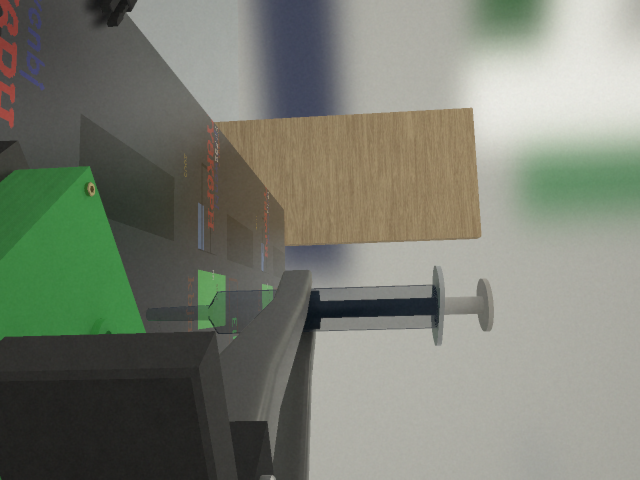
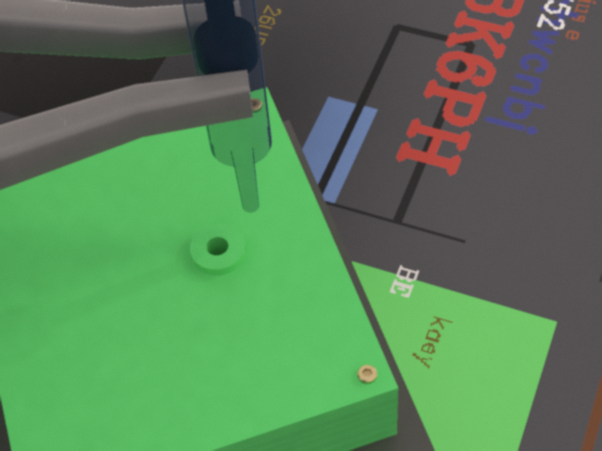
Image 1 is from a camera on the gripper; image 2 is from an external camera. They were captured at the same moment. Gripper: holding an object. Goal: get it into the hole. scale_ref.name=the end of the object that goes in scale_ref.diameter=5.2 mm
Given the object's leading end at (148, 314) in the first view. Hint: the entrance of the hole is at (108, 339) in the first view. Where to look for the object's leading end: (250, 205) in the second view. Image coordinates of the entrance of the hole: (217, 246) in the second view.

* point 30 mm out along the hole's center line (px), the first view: (199, 337)
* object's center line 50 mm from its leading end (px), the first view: (295, 310)
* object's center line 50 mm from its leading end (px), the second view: (228, 64)
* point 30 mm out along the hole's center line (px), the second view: (202, 172)
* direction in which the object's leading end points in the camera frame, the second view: [0.06, 0.58, 0.82]
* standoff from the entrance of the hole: 10 mm
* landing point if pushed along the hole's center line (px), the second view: (254, 230)
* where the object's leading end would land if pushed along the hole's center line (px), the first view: (118, 315)
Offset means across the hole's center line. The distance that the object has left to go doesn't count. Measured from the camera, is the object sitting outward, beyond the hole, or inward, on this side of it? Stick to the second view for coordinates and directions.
Outward
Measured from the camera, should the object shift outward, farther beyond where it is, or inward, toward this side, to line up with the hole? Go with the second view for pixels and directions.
Inward
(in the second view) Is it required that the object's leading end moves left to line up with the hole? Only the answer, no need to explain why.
yes
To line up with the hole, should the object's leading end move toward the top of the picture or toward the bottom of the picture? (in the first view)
down
